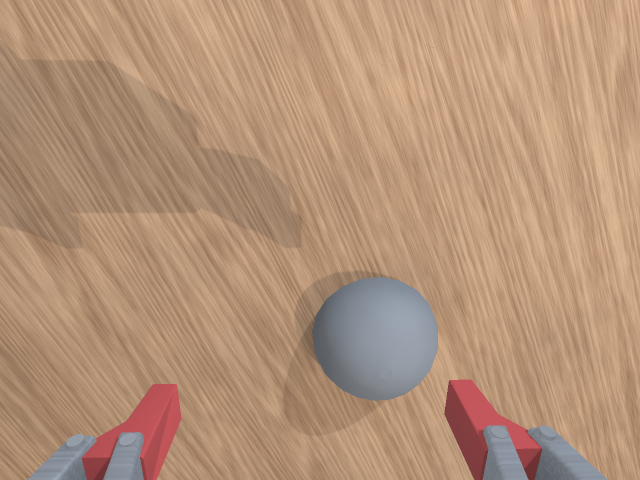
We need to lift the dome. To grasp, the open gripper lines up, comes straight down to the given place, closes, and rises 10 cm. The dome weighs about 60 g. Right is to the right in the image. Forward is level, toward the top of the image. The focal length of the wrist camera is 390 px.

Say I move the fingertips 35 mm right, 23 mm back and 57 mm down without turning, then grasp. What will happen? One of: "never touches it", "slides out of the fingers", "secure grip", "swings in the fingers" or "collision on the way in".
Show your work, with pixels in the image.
Open fingertips: (283, 359) and (469, 357)
Their height above the table: 23 mm
Way in: clear.
The fingers overlap it by 13 mm from their tips.
They meet a corner or a slope.
That's too steep for friction to hold.
Answer: slides out of the fingers

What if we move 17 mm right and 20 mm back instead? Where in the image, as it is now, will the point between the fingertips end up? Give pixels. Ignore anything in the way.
(357, 441)

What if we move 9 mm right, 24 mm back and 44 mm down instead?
(330, 375)

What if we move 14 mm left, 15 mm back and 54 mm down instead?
(285, 350)
